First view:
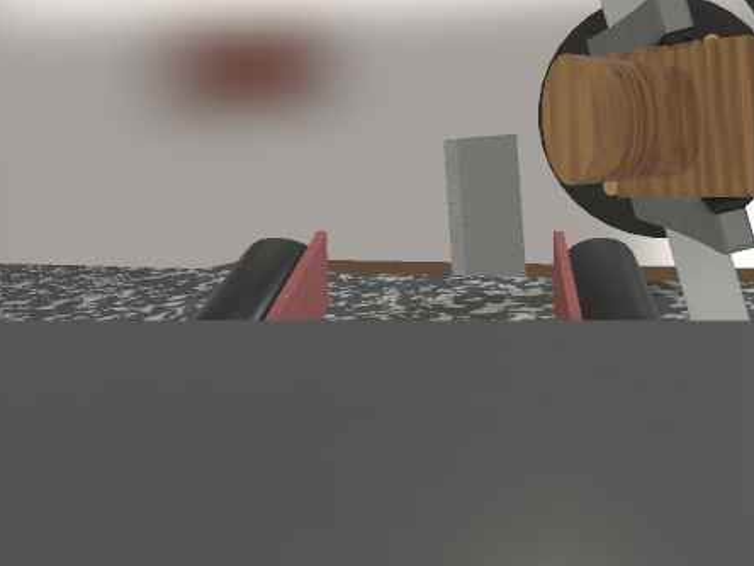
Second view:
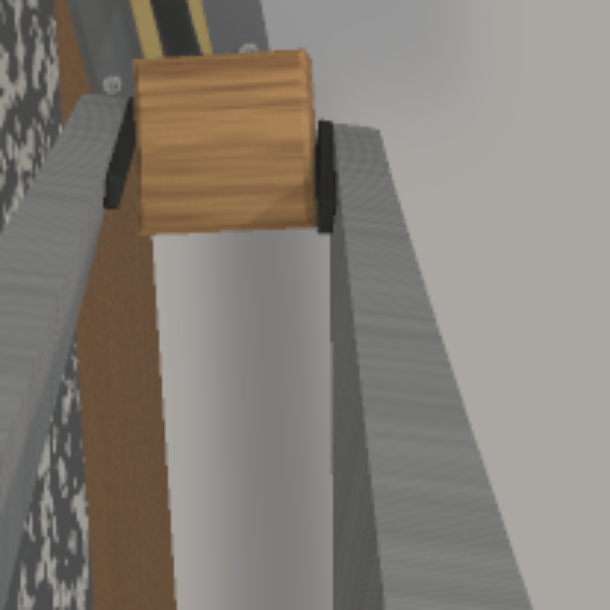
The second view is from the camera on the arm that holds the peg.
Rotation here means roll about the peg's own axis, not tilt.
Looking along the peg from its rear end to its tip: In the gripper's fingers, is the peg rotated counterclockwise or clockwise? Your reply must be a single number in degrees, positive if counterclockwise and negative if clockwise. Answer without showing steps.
9.3
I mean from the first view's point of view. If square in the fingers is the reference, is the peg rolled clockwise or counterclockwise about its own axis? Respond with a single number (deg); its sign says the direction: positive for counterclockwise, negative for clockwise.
-9.3
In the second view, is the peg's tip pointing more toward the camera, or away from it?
Away
